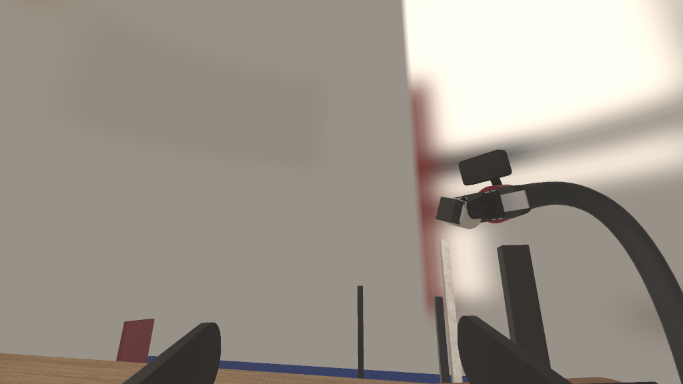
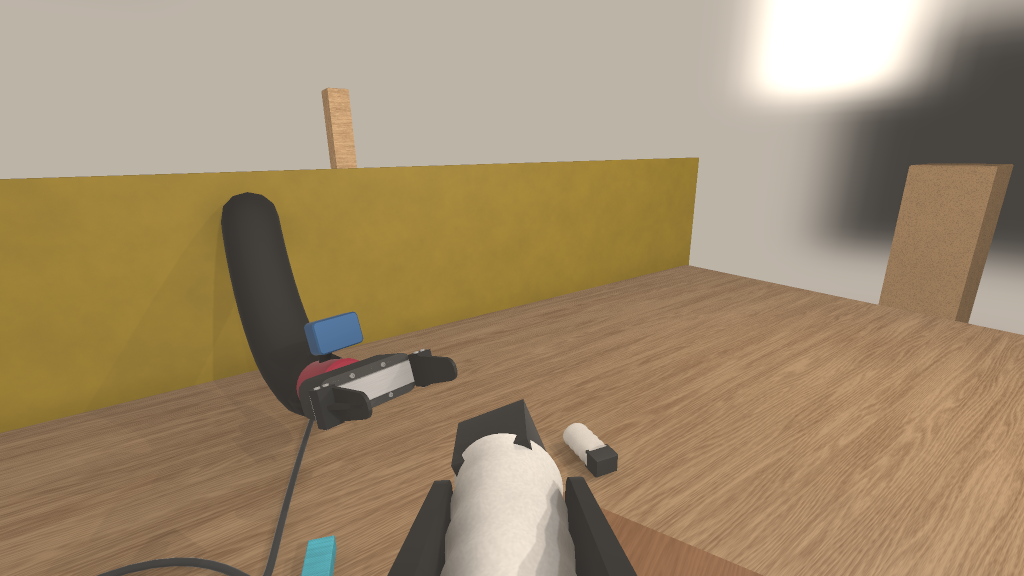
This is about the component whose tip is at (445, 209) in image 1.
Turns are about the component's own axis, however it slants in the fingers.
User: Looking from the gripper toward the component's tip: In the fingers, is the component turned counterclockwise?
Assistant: yes
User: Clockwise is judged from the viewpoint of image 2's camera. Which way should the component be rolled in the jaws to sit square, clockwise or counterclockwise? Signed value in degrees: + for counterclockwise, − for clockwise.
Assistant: -21
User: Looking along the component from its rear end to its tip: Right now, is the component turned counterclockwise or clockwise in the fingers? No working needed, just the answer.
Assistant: counterclockwise
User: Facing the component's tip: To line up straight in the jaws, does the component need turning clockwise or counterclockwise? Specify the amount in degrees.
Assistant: 21° counterclockwise
